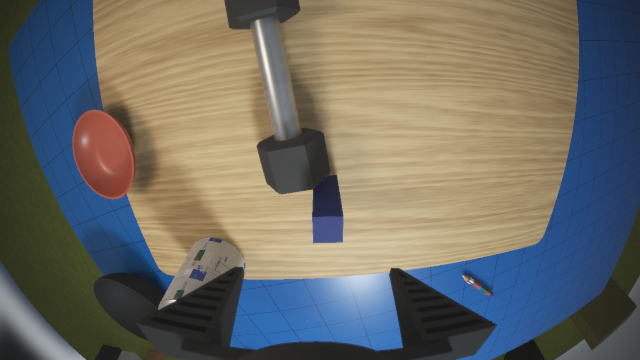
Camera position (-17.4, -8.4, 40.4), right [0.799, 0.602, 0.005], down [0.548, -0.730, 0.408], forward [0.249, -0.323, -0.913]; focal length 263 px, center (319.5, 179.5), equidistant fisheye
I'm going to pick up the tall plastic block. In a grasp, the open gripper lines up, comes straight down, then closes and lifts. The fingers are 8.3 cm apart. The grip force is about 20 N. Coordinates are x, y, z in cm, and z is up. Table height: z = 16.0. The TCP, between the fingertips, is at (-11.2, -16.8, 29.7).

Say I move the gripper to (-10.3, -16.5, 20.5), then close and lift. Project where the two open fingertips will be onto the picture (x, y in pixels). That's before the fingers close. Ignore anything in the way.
(280, 199) and (375, 200)

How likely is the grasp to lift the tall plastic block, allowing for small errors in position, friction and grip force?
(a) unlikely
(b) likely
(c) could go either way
b

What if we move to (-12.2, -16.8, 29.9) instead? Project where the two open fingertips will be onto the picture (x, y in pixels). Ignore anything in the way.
(228, 265) and (378, 267)

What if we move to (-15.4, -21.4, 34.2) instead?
(131, 326) and (274, 354)

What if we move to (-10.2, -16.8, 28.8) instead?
(262, 267) and (397, 267)

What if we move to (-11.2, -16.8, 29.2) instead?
(246, 263) and (387, 264)
